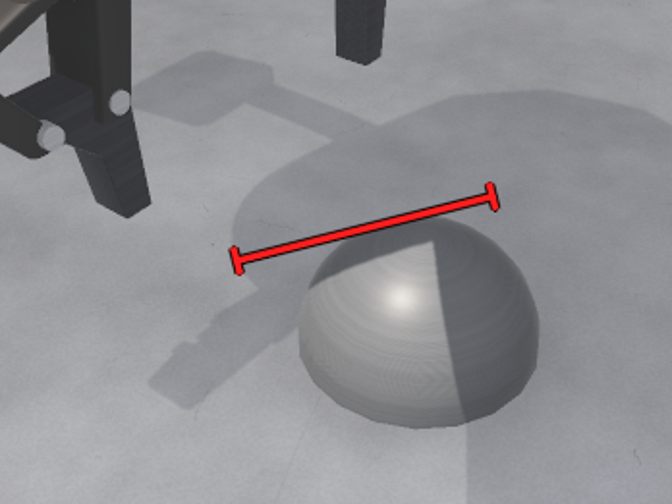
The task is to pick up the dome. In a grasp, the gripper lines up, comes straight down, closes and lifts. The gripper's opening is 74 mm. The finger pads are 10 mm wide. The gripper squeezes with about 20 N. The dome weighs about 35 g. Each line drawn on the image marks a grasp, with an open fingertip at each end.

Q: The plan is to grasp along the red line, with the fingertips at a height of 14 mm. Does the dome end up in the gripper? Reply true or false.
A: false
